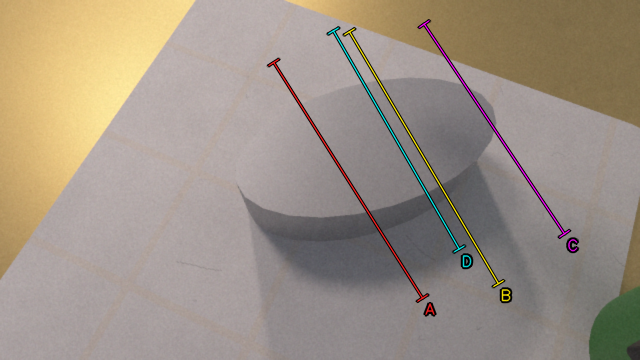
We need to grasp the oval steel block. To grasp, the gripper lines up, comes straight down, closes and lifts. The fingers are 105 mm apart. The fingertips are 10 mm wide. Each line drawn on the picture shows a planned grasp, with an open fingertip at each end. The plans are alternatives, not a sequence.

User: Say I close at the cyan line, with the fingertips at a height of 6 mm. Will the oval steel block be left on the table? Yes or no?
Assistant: No

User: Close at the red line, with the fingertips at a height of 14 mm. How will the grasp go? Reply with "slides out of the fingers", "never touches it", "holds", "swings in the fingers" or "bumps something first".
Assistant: holds

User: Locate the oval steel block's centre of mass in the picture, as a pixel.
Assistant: (364, 161)
